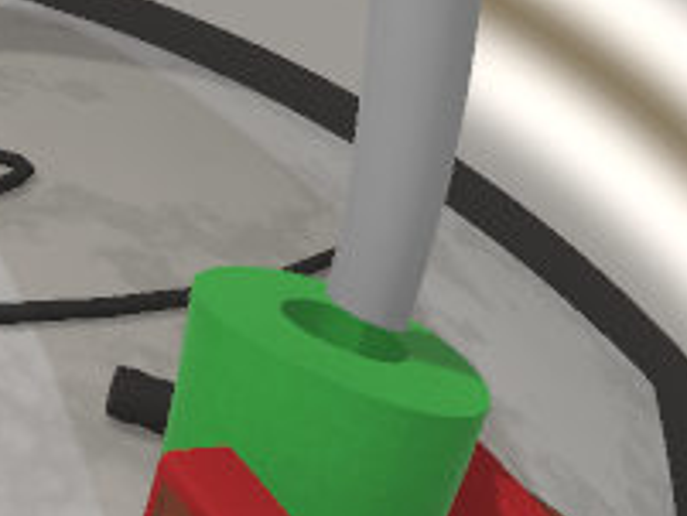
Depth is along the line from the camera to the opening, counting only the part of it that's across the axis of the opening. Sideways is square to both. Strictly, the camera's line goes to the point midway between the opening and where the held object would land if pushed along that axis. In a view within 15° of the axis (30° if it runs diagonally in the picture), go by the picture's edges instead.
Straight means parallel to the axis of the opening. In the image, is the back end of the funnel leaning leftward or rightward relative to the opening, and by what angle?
Rightward, 2.4°
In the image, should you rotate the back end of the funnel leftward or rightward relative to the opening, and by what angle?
Leftward, 2.4°
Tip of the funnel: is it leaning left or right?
Left.
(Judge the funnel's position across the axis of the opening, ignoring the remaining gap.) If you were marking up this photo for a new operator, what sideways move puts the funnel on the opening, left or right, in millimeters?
Left, 1.3 mm
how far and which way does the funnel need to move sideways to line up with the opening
1.3 mm left
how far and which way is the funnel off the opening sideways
1.3 mm right
